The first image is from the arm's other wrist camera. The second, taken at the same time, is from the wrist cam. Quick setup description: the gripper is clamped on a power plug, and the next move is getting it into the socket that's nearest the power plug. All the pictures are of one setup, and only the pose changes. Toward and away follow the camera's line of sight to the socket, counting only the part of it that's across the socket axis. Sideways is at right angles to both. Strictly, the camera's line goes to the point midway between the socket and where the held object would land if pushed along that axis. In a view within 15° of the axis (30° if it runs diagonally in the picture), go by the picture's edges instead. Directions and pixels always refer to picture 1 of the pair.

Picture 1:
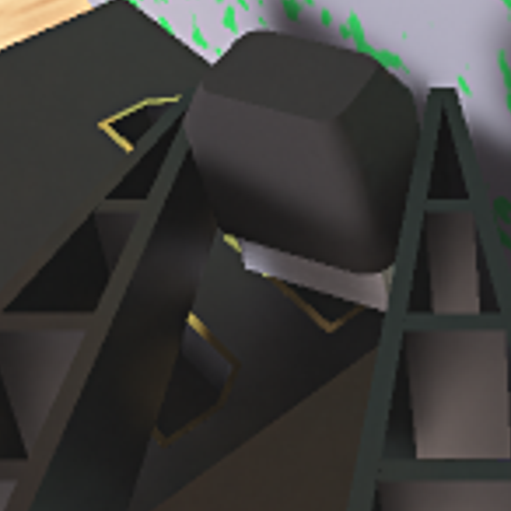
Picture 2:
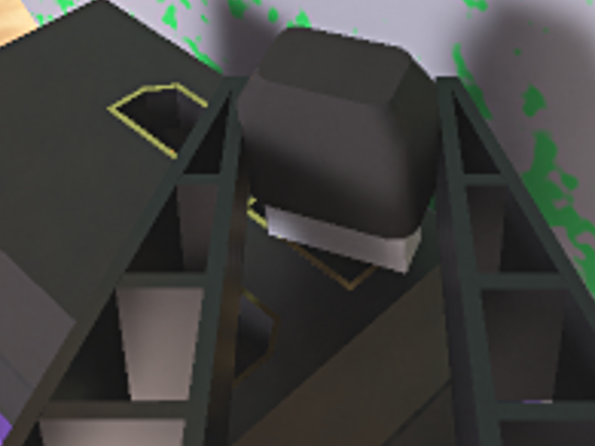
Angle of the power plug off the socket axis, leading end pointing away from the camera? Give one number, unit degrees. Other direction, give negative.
3
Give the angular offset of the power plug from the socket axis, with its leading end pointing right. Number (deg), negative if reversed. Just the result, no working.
5
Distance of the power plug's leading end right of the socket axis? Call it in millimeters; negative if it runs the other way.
3
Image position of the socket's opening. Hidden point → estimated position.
(314, 257)

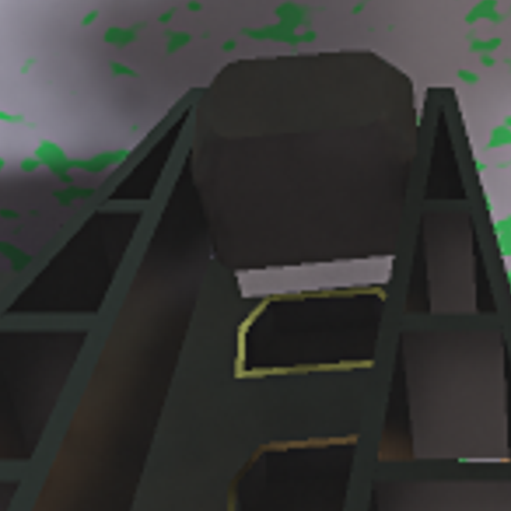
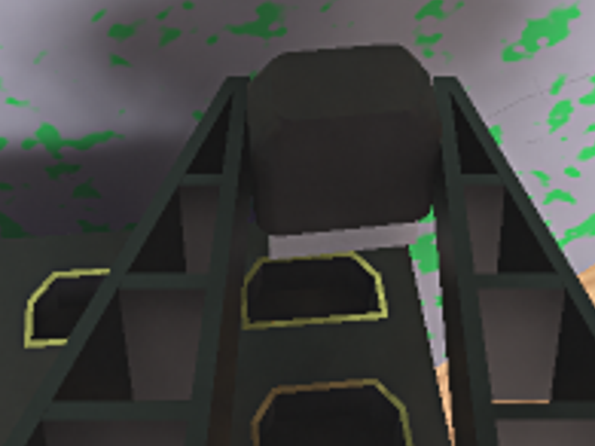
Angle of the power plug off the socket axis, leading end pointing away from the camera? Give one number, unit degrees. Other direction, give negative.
1
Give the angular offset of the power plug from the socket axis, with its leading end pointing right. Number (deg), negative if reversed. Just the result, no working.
4
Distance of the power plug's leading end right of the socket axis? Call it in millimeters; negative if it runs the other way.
2
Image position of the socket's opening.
(323, 330)

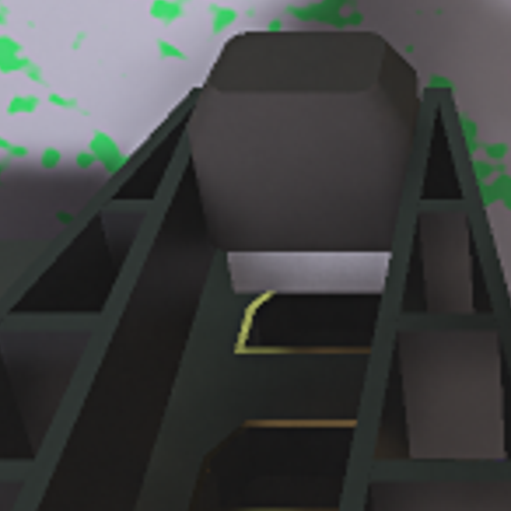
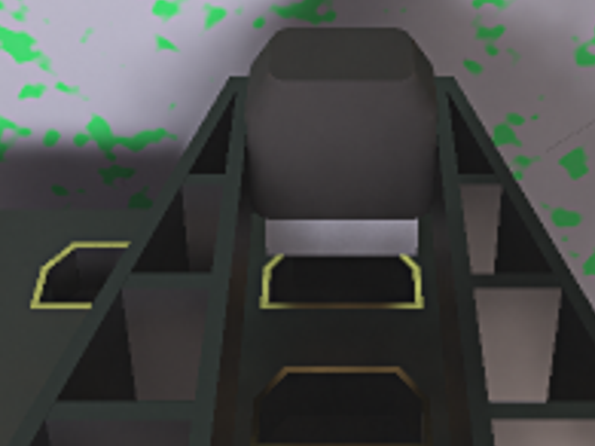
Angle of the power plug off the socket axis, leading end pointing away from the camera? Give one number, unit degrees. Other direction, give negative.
0
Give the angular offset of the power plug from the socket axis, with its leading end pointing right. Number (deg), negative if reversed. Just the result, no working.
0
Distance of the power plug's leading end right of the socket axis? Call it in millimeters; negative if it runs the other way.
0
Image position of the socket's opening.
(335, 315)

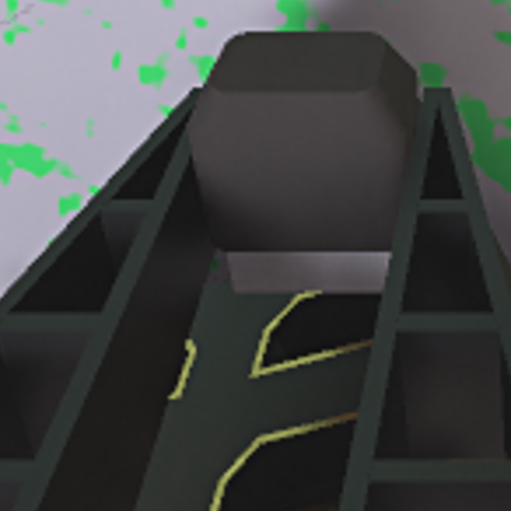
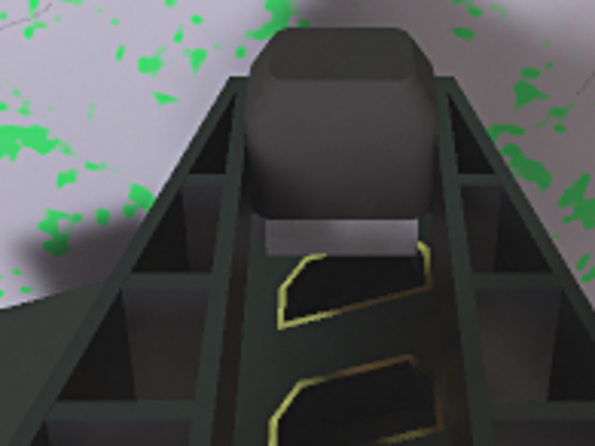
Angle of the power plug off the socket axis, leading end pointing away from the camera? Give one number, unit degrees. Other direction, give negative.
12
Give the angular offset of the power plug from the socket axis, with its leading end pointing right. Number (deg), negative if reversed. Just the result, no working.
-16
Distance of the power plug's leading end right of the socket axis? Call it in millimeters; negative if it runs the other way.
2
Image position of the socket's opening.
(344, 316)

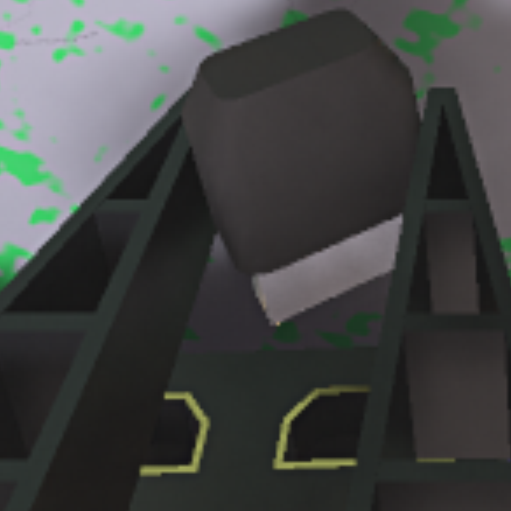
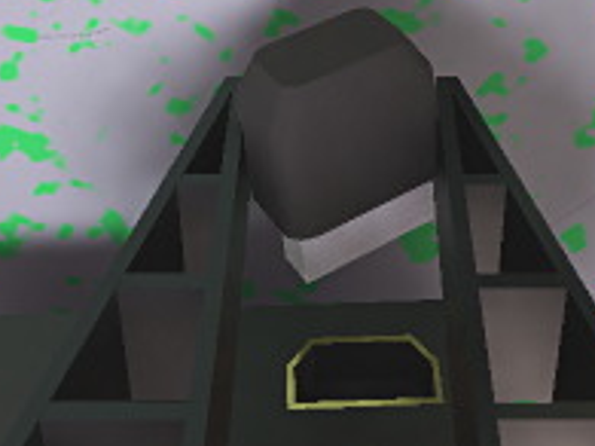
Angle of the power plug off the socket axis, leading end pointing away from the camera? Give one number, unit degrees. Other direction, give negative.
-5
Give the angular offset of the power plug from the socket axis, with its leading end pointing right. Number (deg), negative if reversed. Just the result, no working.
5
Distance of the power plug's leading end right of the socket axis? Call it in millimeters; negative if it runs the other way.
-1
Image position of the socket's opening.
(369, 424)
